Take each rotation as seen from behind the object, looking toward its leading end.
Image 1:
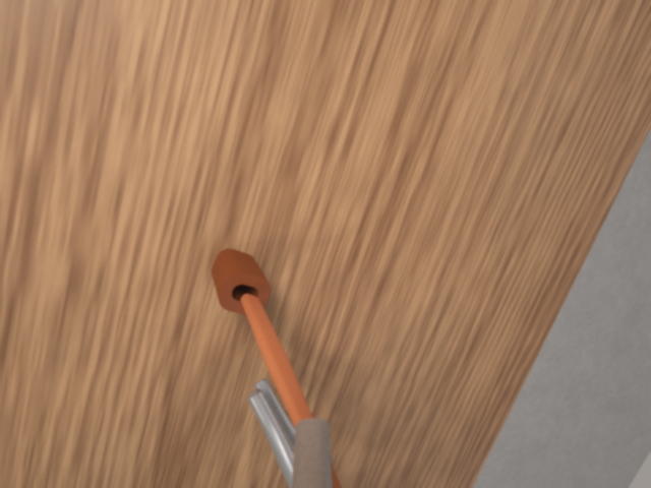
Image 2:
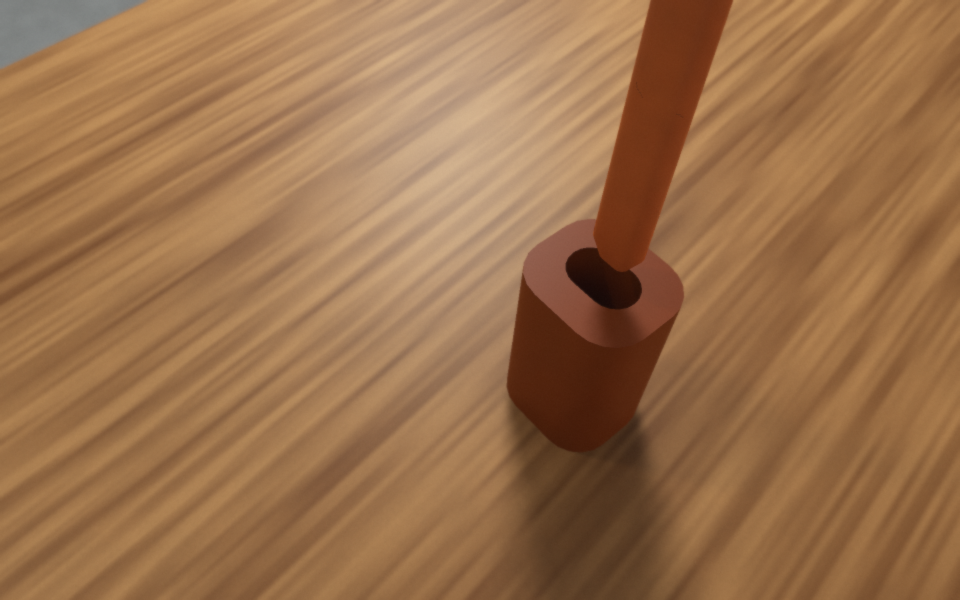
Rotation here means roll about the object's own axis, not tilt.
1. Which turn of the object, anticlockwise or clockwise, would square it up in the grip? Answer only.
Anticlockwise
